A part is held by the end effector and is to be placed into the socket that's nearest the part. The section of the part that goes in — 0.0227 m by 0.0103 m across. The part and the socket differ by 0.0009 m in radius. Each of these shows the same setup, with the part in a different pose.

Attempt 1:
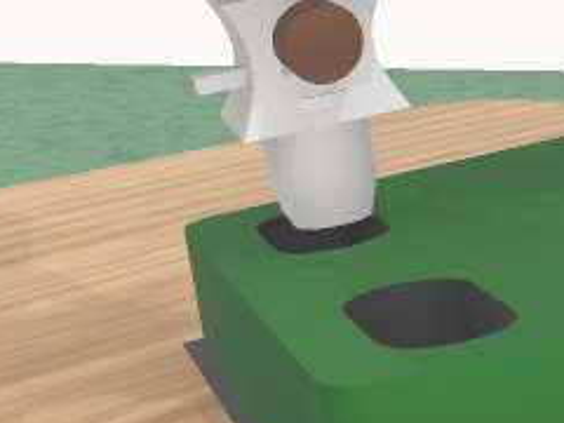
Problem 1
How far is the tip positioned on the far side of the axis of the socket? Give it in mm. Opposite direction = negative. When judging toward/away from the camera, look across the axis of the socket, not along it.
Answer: 6.0
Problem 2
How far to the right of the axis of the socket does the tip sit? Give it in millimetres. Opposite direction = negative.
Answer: 1.0
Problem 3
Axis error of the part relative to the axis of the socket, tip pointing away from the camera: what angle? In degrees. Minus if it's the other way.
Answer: 0

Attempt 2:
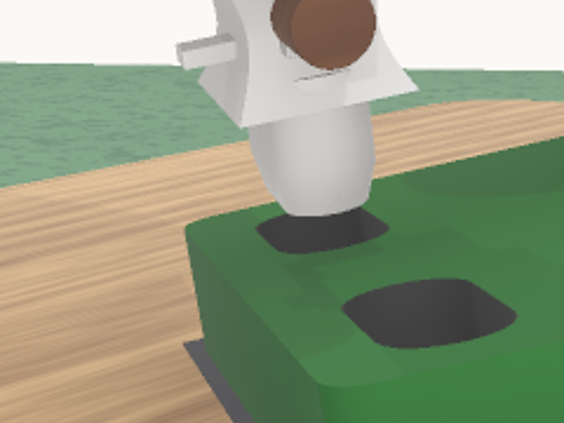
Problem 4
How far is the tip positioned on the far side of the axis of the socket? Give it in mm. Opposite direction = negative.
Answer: -8.0
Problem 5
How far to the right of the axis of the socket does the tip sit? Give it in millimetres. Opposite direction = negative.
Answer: 0.2
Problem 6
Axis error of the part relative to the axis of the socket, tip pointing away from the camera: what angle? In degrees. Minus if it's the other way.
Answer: 5

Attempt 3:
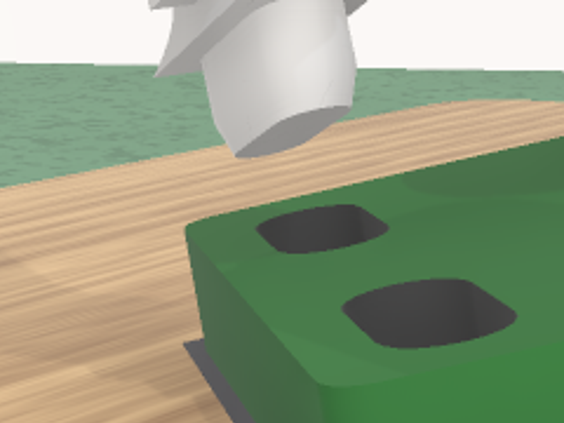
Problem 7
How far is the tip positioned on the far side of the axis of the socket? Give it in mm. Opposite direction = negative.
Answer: -3.5
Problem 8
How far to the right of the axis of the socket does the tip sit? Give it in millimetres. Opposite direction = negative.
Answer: -1.4
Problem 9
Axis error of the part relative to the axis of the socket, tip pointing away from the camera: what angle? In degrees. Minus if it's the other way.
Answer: -20

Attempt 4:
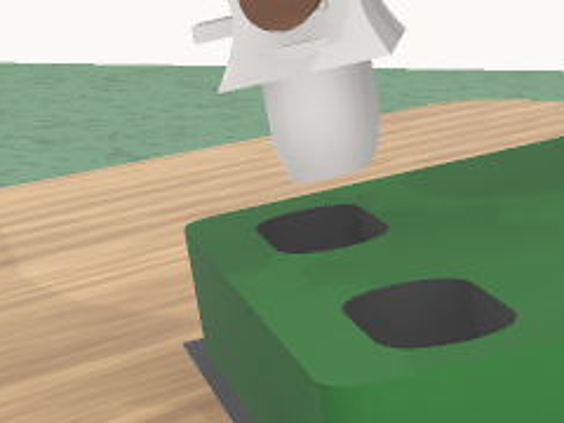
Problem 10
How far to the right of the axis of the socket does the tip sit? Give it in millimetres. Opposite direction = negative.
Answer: 2.6
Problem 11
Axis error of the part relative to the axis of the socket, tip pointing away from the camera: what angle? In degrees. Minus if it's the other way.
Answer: -2

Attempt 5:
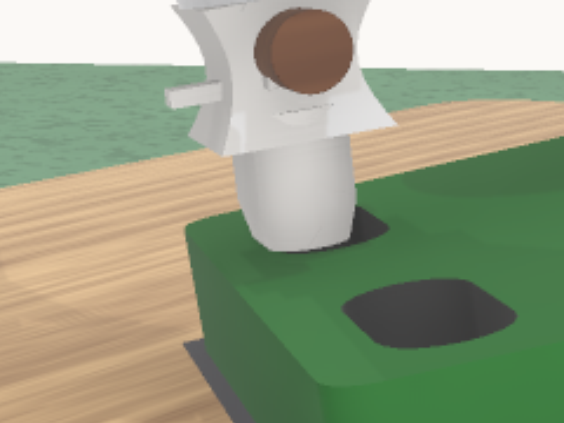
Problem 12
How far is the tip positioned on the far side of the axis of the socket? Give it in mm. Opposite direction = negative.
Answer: -5.1
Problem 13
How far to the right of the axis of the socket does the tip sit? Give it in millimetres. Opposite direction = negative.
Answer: -2.3
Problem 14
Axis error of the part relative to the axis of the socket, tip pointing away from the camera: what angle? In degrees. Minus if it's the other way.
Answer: -2

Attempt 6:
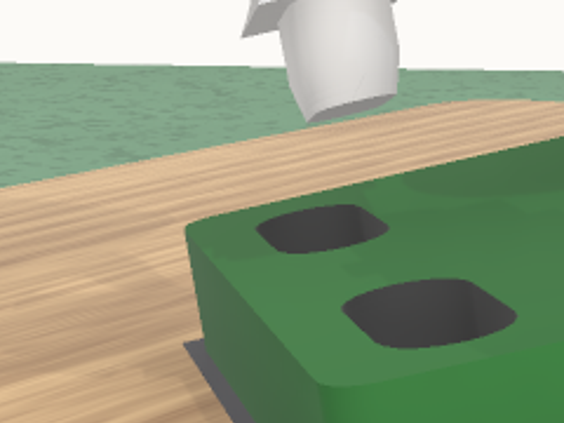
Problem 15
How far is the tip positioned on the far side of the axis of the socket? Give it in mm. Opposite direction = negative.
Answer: 0.9
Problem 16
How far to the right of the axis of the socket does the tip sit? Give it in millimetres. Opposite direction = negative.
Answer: 5.2
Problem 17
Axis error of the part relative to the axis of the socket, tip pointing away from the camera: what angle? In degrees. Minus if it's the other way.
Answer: -13

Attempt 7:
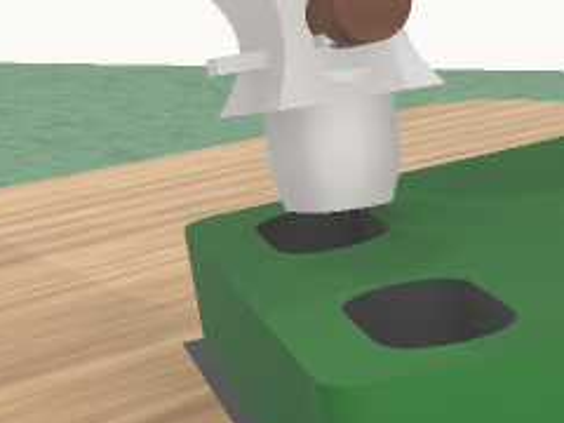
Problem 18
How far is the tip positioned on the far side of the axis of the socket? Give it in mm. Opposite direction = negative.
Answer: 0.8
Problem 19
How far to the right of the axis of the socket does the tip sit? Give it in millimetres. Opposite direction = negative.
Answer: 2.3
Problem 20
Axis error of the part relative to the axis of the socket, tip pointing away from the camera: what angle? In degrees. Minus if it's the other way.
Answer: -8
